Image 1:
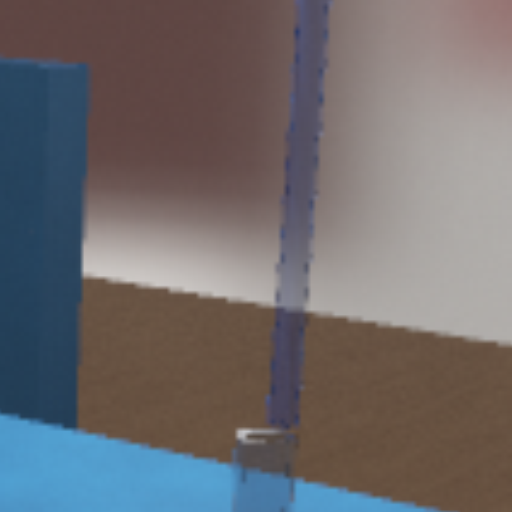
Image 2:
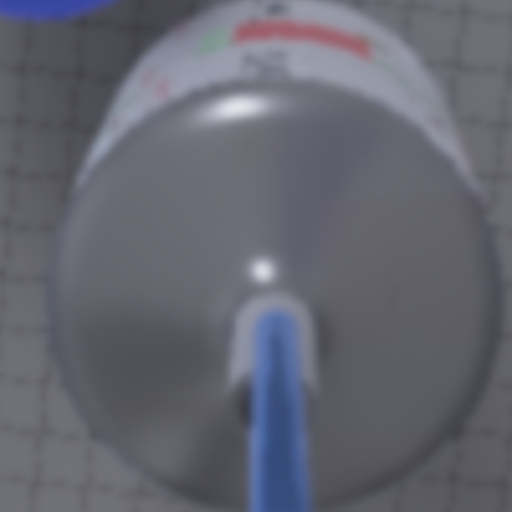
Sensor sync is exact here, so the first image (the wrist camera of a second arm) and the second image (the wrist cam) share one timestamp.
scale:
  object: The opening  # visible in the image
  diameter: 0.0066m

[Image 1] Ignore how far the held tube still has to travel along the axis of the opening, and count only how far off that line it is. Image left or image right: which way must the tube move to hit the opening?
Image left
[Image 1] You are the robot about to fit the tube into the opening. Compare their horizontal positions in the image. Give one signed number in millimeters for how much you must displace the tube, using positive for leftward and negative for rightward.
+2.3 mm
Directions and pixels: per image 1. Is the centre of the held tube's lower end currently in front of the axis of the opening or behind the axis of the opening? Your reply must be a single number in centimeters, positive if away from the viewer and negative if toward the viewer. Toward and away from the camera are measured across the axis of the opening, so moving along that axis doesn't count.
+0.78
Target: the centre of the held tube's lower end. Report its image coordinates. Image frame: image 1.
x=282, y=423
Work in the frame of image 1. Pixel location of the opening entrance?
x=266, y=436
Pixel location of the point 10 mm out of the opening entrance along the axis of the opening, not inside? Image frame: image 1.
x=270, y=371
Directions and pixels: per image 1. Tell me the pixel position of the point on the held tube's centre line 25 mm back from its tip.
x=294, y=263
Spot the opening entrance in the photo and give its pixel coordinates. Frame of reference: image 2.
x=271, y=408
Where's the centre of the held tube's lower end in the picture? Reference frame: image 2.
x=276, y=332
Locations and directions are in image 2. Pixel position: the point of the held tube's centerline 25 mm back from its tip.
x=278, y=401
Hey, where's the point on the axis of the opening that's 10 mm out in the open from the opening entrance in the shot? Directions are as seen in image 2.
x=270, y=437
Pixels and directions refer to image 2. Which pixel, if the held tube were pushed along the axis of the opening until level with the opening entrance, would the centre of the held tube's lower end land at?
x=276, y=331
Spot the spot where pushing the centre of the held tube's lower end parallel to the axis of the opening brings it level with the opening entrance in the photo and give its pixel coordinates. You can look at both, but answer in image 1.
x=282, y=424
